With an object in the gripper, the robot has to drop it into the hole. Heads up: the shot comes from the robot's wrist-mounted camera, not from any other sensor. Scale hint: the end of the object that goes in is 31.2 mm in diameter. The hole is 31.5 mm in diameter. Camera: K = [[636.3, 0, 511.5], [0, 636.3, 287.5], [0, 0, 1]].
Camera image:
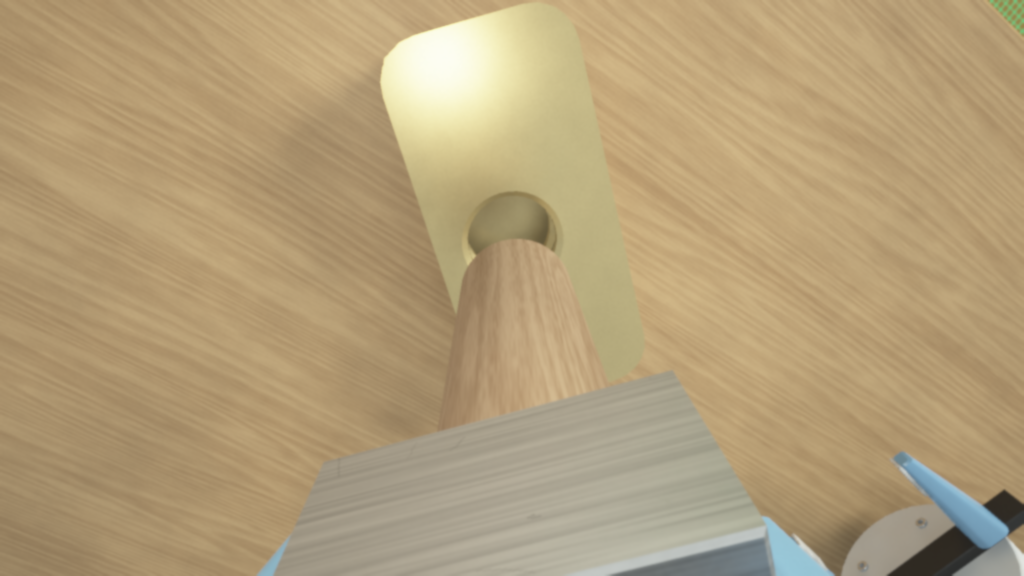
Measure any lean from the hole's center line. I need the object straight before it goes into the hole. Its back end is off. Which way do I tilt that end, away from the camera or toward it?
Away from the camera.
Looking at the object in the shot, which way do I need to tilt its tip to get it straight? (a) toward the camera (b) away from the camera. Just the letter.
a
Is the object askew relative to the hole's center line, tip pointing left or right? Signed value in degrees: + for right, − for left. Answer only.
4
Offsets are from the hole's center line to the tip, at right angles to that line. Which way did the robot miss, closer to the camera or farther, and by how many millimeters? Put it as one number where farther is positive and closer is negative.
+1.0 mm
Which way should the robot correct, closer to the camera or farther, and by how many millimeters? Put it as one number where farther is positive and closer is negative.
-1.0 mm
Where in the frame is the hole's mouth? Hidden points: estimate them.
(513, 241)
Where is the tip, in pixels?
(516, 290)
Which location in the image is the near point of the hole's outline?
(498, 199)
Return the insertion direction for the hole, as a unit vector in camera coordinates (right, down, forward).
[-0.10, -0.34, 0.94]
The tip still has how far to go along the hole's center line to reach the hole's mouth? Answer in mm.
42.8 mm
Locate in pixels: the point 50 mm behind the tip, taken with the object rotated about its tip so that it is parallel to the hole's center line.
(541, 371)
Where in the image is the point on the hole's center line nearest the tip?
(528, 282)
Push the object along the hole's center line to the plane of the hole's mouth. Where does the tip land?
(502, 248)
